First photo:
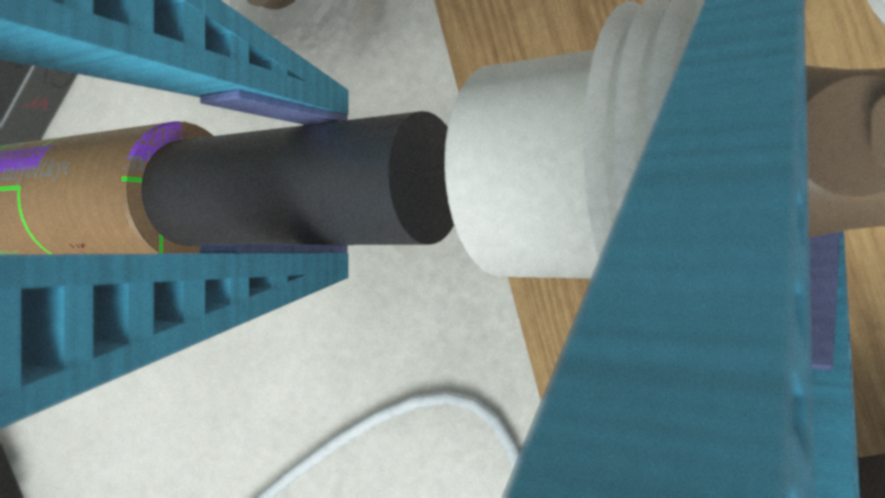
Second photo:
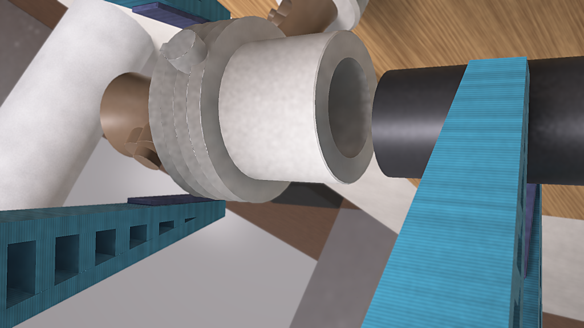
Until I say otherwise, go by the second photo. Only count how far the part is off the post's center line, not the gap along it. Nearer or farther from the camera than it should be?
farther
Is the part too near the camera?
No
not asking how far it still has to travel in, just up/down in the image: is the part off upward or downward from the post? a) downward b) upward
b
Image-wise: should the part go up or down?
Down
